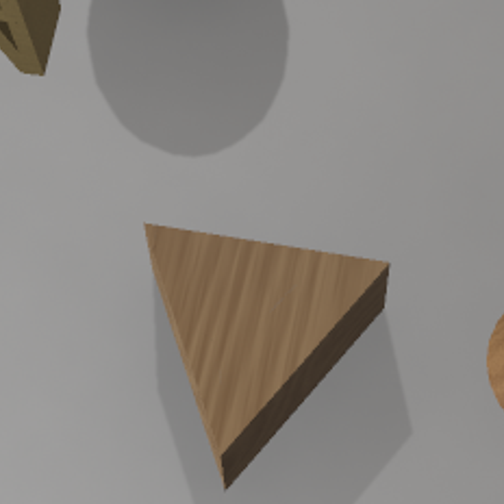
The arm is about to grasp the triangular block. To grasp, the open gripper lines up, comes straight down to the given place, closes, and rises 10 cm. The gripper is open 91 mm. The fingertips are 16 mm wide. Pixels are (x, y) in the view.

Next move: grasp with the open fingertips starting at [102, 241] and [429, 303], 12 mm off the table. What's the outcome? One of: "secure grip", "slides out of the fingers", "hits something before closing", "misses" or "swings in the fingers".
secure grip
